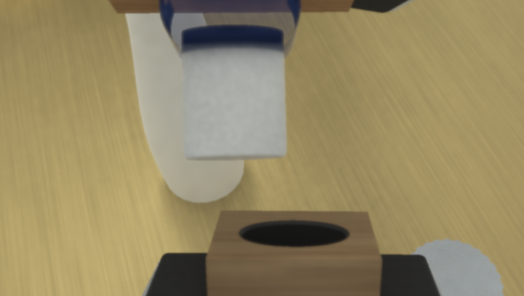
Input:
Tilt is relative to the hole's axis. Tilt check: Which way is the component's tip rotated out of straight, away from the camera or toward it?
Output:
The tip is rotated 24° toward the camera.
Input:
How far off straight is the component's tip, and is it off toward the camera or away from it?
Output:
24°, toward the camera
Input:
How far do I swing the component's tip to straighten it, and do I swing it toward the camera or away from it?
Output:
24°, away from the camera
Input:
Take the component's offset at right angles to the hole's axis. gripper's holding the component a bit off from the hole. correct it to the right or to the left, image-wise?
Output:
to the right
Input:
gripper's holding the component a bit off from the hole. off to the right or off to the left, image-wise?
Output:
to the left
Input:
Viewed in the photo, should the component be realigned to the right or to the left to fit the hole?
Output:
Right
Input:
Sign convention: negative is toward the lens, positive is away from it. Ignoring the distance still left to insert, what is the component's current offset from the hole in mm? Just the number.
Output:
-5
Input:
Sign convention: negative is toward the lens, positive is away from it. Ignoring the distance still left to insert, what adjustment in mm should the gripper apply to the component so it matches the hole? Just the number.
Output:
5
